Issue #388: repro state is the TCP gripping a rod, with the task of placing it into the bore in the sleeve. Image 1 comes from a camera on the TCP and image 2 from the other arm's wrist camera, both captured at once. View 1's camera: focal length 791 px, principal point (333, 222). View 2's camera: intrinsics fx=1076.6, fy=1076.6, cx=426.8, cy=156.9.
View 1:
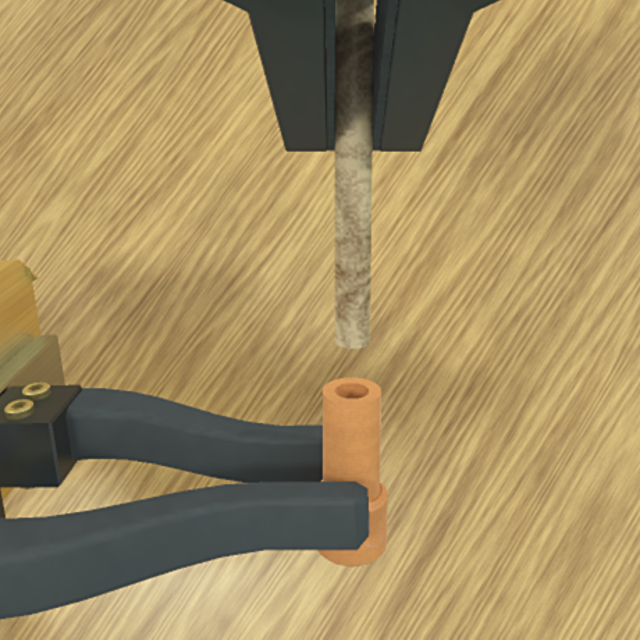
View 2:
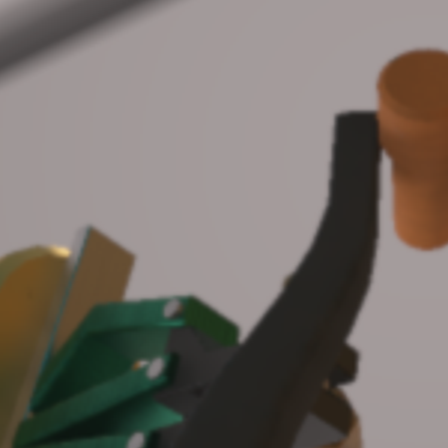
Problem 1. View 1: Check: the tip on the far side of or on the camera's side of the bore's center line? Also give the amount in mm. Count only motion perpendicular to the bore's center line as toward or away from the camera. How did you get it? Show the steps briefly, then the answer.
View 1: tip at (352, 341), bore at (351, 390)
View 2: tip at (297, 284), bore at (427, 222)
Let g be the gap along the axis, d the offset away from view 1's camera, and s the offset to the right in view 1
s ≈ 0.0 mm
In view 1 it looks 7.0 mm out along the axis: 0.89 g + 0.45 d = 7.0
In view 2 it looks -22.1 mm across the axis (right is positive): 1.0 d + 0.05 s = -22.1
Solving: g = 19.0 mm, d = -22.1 mm
=> 22.1 mm to the camera's side
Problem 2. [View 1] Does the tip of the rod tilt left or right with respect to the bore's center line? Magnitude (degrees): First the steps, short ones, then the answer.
Tip at (352, 341)
30 mm back along its center line: (353, 136)
If it were straight, that would be at (353, 136)
The difference has a component of 0.0 px right
At about 7.37 px/mm, that's 0.0 / 7.37 = 0.0 mm
Its rear end leans asin(0.0 / 30) = 0° that way
=> 0 degrees
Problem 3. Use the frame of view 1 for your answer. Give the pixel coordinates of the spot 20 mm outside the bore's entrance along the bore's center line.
(352, 284)
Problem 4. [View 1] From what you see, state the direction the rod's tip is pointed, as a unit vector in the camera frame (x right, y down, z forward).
[0.00, 0.97, 0.26]
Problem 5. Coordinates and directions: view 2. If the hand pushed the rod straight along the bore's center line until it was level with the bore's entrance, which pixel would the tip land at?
(286, 217)
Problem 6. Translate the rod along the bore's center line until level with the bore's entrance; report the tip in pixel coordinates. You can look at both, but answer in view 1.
(351, 458)
